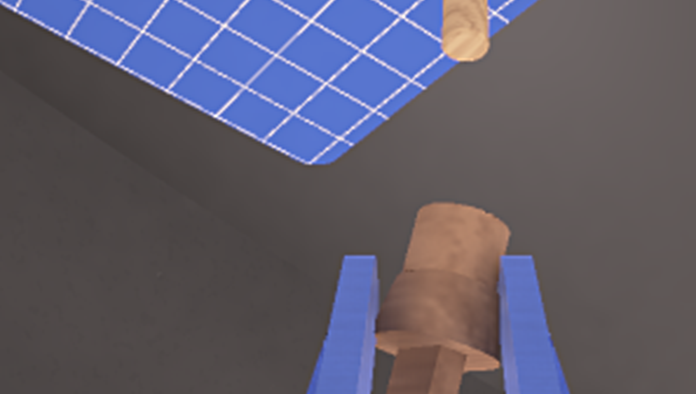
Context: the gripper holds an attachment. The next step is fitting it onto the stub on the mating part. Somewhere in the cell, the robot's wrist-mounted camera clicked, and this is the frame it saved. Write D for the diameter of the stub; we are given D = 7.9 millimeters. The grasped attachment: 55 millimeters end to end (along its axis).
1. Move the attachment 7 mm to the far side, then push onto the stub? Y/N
No. That move goes the wrong way. Swing the attachment's back end 12° right and 13° to the near side, pivoting on its leading end. Shift the attachment 7 mm to the near side. Then slide it straight on.
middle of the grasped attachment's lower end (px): (464,222)
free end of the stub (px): (464,48)
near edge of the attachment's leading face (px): (462,203)
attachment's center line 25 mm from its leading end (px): (424,380)
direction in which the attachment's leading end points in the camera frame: [0.24, -0.88, 0.42]
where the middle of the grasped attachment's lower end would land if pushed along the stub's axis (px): (466,78)
